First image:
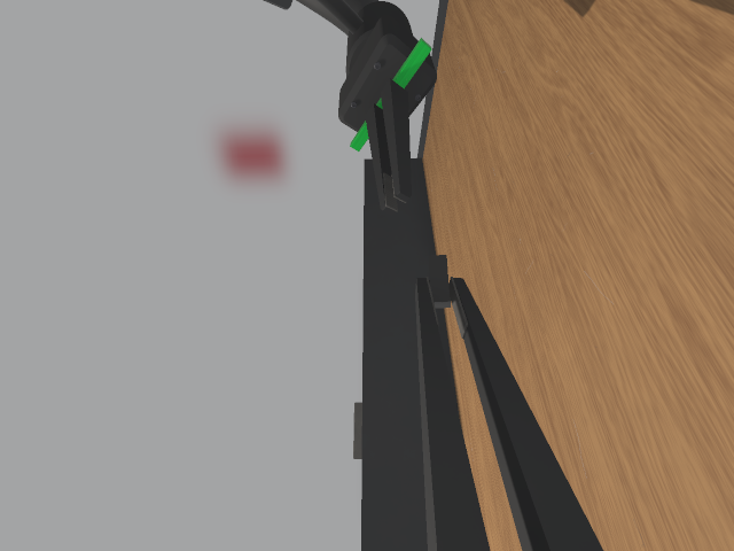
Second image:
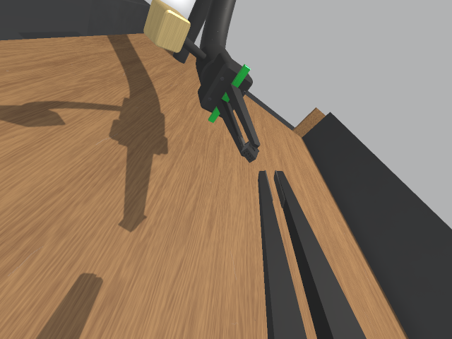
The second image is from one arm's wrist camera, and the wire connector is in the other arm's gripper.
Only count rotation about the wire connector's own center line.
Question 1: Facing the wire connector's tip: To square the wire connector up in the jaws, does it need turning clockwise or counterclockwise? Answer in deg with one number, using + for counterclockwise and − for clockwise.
+13
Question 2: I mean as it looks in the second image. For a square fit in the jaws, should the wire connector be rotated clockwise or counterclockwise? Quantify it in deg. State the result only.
13° counterclockwise
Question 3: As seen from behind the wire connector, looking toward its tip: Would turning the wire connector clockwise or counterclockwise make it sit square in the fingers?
Clockwise
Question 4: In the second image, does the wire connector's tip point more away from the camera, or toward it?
Toward
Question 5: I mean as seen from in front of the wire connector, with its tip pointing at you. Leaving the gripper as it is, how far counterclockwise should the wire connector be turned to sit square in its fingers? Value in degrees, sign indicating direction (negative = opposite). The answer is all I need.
+13
